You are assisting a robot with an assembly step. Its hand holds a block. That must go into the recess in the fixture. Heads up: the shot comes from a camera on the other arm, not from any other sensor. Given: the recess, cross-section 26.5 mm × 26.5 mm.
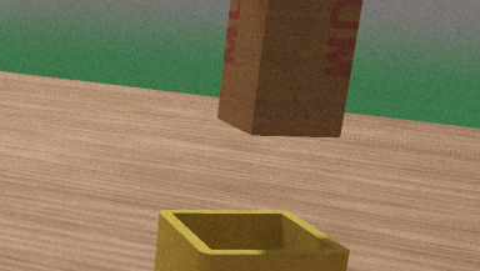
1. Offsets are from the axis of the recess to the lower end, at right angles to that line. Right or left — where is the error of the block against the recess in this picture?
Right
